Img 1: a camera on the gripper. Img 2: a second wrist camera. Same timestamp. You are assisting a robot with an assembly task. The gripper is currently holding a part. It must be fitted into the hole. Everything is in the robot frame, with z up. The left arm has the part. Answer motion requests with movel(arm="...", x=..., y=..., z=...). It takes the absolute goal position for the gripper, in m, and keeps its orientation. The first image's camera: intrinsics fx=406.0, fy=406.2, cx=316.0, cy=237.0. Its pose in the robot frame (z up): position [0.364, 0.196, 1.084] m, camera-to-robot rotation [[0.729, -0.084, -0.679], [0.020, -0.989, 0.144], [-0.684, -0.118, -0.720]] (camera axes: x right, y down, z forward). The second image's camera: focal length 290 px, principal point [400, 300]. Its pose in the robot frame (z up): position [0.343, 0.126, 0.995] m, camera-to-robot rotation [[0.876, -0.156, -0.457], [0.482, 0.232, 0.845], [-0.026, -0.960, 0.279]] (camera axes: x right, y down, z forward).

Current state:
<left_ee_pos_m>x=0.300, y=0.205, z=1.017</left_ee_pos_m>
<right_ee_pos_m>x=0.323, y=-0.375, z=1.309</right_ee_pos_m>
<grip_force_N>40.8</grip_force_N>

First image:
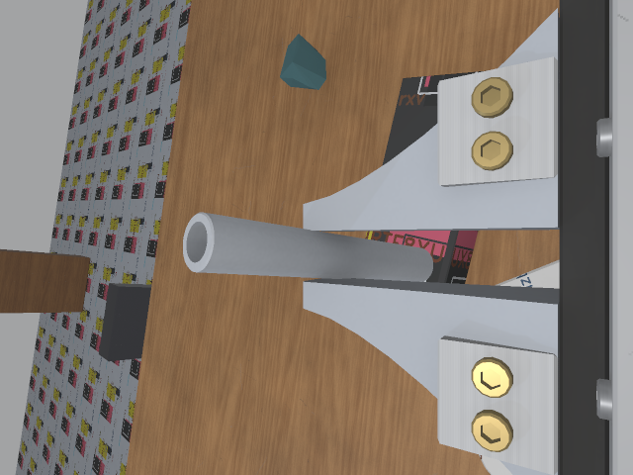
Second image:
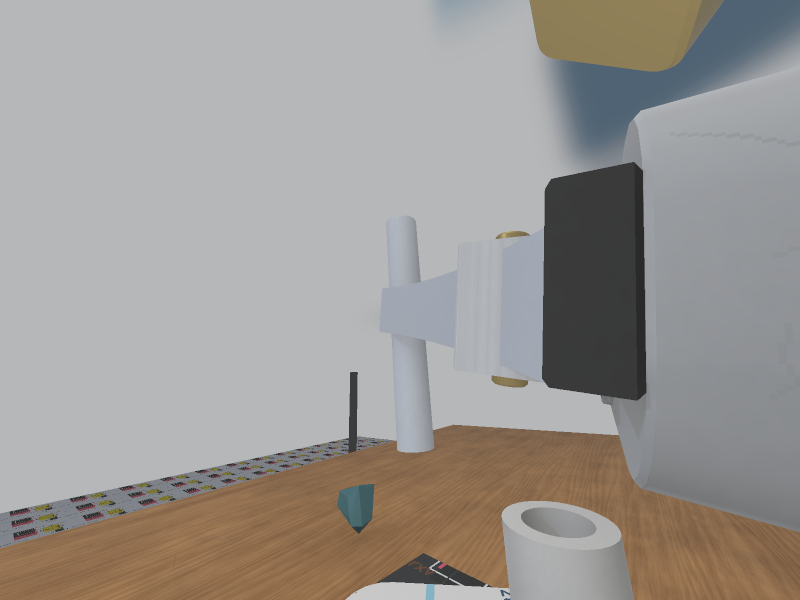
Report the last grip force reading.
40.8 N
